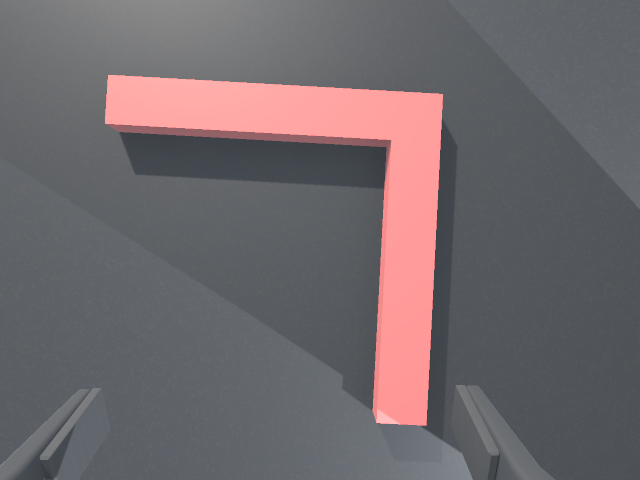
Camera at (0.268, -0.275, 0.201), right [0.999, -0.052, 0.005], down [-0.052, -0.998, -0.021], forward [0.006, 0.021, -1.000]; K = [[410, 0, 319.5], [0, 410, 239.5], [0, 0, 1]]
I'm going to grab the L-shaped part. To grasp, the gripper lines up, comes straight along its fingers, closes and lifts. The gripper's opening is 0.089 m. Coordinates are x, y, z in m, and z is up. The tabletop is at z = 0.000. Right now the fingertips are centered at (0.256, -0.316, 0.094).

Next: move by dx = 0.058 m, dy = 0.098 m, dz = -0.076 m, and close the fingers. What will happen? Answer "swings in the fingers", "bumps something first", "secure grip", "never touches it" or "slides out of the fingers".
never touches it

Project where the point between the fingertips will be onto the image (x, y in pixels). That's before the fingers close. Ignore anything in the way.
(413, 114)

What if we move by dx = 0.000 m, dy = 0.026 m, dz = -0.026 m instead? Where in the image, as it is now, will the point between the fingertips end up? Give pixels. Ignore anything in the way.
(283, 294)

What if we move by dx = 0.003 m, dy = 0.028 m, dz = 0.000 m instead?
(285, 295)

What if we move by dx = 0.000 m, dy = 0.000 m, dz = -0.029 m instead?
(288, 372)
